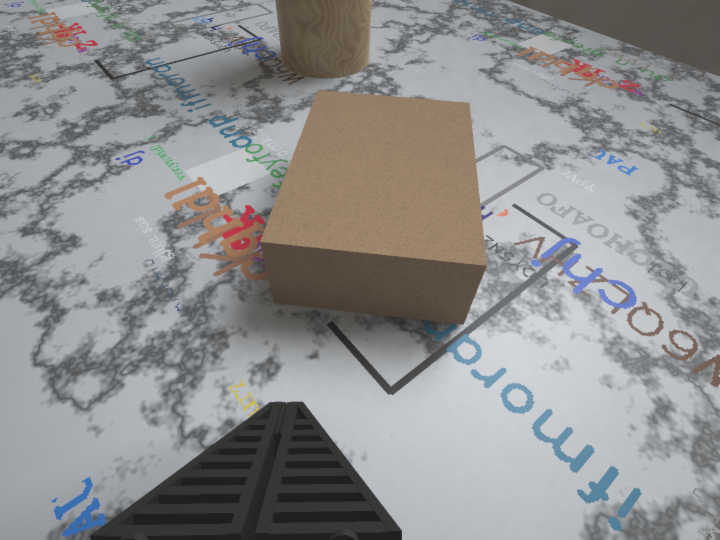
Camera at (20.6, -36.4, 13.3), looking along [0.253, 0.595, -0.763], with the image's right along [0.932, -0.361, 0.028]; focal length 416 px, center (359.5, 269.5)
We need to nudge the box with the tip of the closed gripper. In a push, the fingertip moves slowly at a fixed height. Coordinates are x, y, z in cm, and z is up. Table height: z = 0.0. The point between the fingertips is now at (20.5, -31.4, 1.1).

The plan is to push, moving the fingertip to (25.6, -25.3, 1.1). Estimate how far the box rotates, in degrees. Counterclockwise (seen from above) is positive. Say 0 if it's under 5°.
0

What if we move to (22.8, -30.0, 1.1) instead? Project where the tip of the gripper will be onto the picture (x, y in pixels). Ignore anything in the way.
(343, 351)

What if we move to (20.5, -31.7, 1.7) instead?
(287, 416)
